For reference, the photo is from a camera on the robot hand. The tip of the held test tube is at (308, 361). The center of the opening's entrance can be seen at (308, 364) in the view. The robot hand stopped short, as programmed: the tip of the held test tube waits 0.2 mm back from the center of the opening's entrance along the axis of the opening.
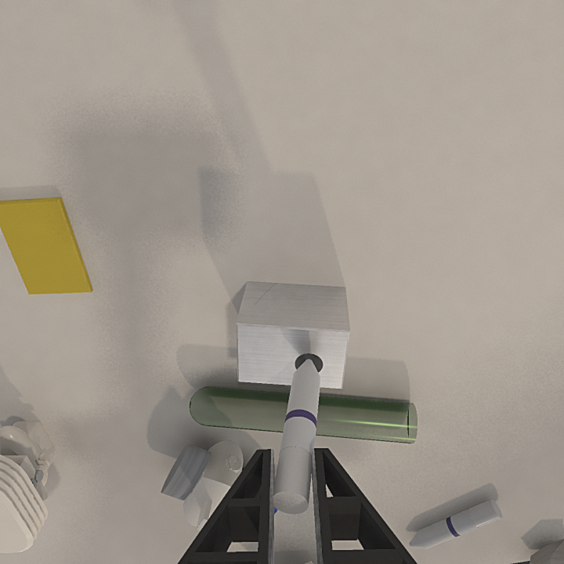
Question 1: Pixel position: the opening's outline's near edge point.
(309, 353)
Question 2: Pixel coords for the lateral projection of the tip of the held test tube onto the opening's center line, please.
(308, 365)
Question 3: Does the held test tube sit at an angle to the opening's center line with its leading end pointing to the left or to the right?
right
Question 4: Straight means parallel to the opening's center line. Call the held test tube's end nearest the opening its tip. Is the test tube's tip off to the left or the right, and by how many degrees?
The right, 4°
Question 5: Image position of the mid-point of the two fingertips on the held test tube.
(292, 462)
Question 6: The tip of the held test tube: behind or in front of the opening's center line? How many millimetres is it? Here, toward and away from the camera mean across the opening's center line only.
1.4 mm in front
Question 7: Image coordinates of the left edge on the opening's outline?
(294, 364)
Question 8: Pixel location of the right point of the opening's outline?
(323, 365)
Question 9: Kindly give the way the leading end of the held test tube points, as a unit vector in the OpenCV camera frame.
[0.14, -0.52, 0.85]
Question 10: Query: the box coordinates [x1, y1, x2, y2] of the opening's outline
[294, 353, 323, 375]
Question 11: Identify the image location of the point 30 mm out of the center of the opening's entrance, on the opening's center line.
(307, 438)
